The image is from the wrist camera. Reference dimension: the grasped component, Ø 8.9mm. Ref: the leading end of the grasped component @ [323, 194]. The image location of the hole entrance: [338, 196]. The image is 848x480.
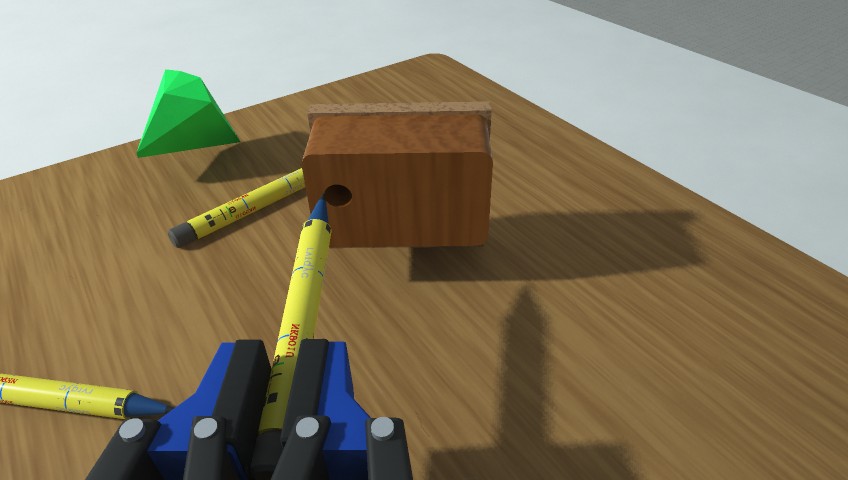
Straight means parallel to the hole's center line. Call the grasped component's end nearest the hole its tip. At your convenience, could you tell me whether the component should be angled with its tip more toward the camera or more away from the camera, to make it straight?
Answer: Away
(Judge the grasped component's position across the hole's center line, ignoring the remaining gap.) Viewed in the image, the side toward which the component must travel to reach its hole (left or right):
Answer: Right
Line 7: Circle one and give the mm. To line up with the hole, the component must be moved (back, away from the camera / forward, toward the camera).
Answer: Back, away from the camera, 4.4 mm
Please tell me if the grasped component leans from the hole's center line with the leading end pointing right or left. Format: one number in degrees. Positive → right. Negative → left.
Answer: -1
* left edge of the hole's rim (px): [324, 193]
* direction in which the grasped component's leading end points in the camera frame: [0.01, -0.72, 0.70]
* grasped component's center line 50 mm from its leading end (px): [299, 319]
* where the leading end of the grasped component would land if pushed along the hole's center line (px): [326, 182]
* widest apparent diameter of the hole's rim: 28 px
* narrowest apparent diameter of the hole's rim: 22 px
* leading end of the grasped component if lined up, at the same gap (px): [335, 207]
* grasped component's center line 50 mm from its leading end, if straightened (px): [297, 307]
